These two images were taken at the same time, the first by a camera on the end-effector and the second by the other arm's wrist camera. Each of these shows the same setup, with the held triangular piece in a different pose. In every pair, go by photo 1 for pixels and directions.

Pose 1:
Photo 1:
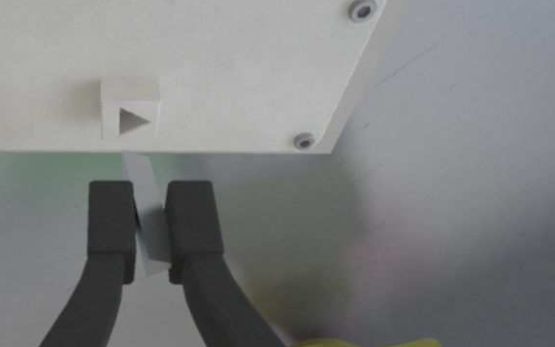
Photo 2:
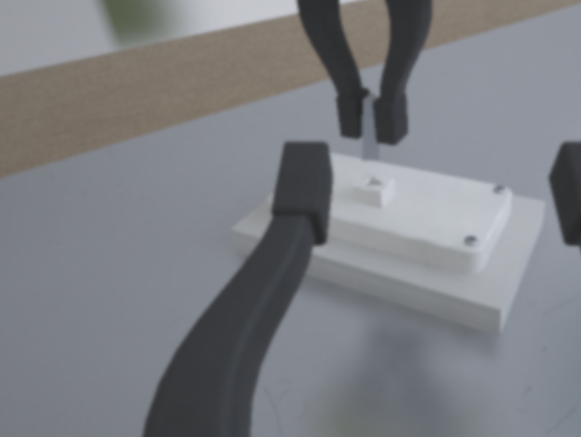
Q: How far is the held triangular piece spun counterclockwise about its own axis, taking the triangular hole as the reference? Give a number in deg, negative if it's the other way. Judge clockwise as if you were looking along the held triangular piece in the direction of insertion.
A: 0

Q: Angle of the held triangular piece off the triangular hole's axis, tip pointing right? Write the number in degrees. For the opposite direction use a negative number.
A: -9

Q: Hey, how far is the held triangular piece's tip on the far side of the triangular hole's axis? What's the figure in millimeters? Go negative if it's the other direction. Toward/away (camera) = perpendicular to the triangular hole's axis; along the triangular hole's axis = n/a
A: 0.4

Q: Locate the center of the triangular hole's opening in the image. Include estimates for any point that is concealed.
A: (129, 122)

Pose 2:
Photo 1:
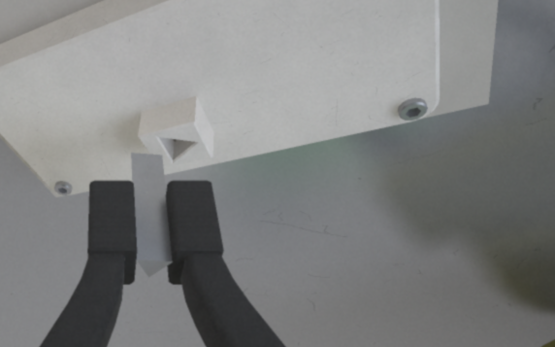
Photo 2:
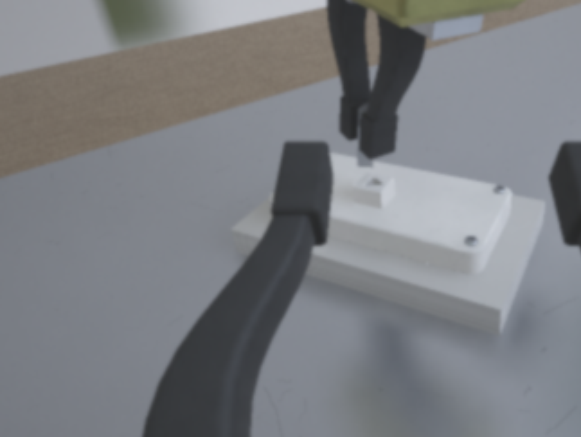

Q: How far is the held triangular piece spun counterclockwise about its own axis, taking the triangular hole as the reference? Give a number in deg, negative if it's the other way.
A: -4

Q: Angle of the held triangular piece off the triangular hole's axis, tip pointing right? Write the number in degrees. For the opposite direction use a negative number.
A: -9

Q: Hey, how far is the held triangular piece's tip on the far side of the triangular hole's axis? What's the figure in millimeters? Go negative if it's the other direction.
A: -0.9

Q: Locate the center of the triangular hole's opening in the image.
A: (175, 147)

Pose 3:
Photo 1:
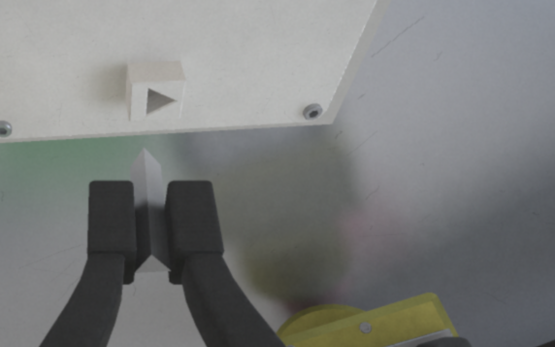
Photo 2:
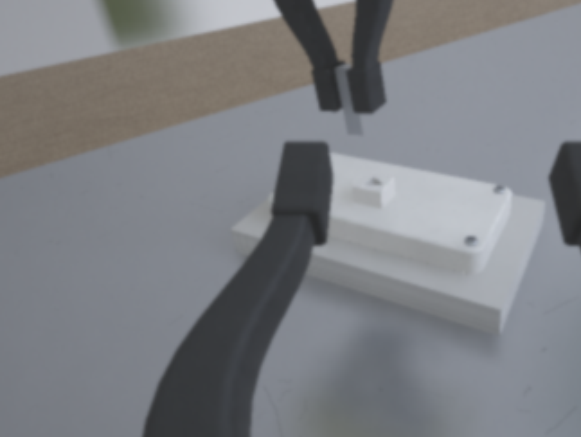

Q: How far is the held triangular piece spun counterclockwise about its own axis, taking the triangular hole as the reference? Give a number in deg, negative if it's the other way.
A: -24

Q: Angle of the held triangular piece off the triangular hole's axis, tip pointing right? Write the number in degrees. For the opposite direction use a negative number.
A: 5

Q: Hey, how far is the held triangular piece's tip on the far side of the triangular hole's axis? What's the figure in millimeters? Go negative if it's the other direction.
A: -2.8

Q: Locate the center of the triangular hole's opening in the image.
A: (156, 102)

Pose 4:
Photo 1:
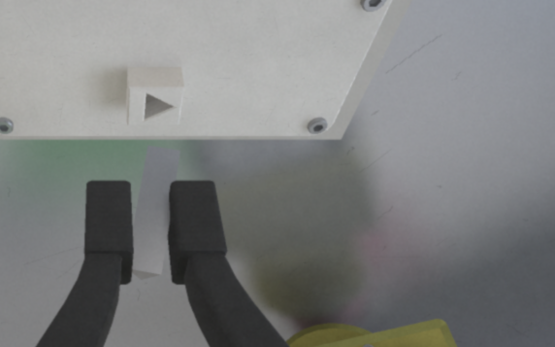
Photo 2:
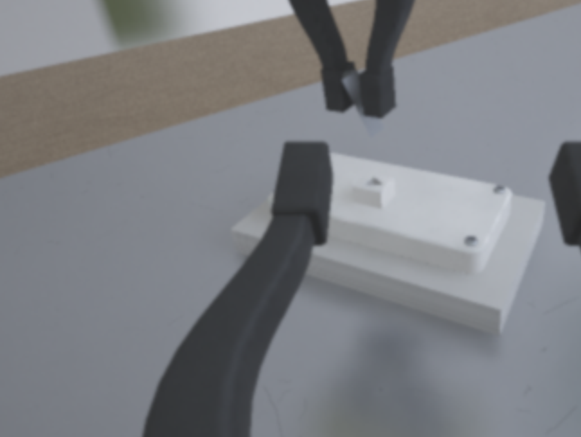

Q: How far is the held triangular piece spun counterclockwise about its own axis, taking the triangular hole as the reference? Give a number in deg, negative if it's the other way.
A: 29

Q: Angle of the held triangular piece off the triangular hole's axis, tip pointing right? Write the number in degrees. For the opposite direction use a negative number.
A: 13

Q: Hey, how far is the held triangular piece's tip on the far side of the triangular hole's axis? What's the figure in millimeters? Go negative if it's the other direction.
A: -5.3

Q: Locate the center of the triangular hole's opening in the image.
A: (154, 107)

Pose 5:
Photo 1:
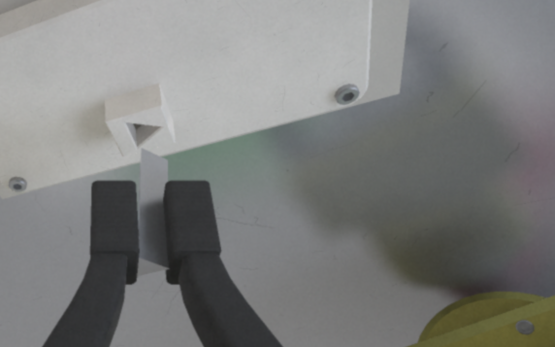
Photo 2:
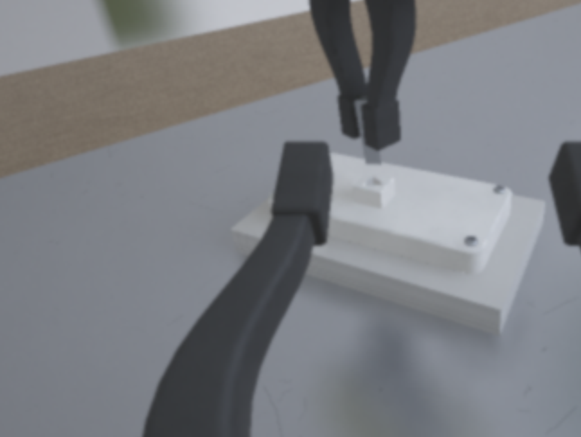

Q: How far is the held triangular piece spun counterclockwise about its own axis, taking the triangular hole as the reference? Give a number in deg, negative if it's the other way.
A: -21

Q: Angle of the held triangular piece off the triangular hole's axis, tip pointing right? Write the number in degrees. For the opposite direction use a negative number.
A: 4

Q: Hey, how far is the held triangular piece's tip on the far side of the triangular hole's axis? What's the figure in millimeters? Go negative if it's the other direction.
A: -1.0

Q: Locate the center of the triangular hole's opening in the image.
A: (141, 133)

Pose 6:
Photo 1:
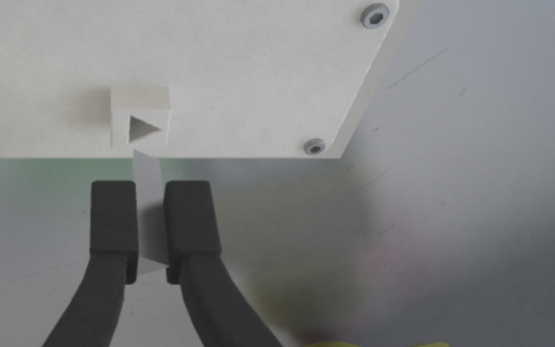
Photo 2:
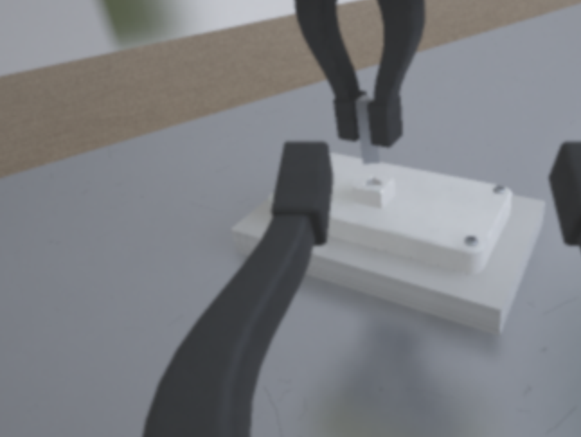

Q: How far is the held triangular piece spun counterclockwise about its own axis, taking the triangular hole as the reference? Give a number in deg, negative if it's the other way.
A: 0

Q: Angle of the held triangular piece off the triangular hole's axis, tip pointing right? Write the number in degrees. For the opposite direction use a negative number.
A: 0

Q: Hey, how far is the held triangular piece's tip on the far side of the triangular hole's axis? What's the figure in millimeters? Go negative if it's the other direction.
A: 0.0

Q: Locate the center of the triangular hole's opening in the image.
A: (139, 130)
